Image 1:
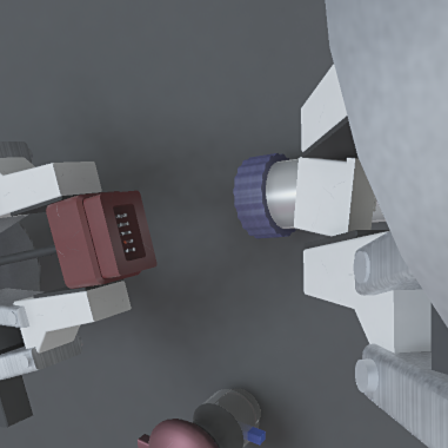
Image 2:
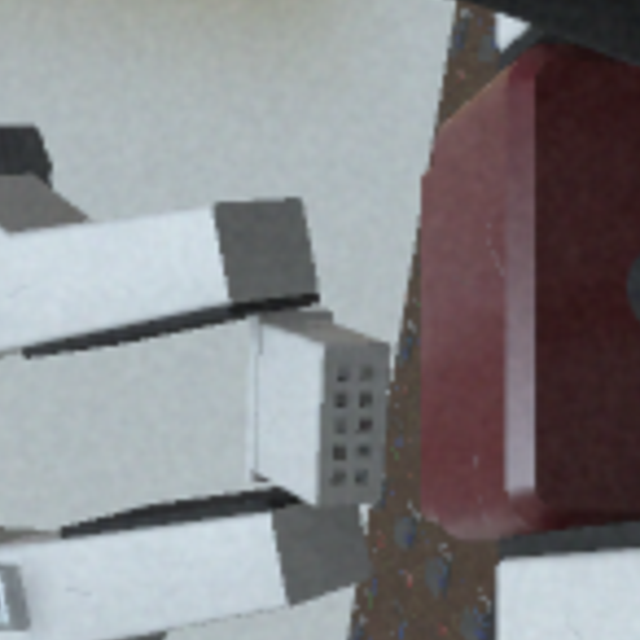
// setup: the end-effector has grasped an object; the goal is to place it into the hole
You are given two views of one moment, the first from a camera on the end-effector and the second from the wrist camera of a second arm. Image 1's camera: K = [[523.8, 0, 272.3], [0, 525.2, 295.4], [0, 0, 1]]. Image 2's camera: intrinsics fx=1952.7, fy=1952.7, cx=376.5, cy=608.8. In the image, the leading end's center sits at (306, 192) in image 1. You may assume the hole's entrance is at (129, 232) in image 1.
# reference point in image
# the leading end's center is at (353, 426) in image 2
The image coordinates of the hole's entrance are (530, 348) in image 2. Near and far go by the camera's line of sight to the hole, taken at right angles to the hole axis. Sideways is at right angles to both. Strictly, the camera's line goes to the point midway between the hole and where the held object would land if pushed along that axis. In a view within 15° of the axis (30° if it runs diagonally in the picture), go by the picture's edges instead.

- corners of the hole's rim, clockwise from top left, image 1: (112, 205), (133, 203), (146, 256), (126, 261)
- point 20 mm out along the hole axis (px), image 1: (180, 220)
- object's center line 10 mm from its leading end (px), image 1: (341, 198)
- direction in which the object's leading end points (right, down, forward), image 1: [-0.69, -0.25, 0.68]
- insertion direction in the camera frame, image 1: [-0.82, 0.08, 0.57]
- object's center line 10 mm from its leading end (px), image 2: (308, 404)
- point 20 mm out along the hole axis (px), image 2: (445, 383)
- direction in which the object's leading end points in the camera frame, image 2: [0.45, 0.29, -0.84]
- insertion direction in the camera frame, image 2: [0.24, 0.00, -0.97]
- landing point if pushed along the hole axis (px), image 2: (555, 345)
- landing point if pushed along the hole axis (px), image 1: (134, 232)
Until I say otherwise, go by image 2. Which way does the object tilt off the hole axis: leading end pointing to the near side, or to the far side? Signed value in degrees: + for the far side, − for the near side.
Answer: 7
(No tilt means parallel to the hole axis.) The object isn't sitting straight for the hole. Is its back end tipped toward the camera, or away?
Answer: Toward
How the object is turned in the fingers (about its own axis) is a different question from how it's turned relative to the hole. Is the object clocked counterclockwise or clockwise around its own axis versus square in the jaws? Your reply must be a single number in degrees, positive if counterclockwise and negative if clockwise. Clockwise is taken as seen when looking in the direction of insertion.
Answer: 8
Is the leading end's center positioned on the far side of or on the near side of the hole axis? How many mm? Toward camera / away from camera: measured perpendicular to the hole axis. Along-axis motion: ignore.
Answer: far side, 1.7 mm
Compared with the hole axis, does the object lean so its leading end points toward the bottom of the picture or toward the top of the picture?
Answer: down
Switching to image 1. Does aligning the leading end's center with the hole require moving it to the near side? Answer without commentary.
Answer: yes
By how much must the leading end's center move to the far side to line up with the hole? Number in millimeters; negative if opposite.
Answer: -1.7
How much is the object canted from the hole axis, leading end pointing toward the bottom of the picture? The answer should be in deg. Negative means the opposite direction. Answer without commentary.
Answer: -16
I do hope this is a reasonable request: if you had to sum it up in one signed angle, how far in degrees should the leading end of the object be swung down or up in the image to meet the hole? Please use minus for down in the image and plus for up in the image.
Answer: -16°
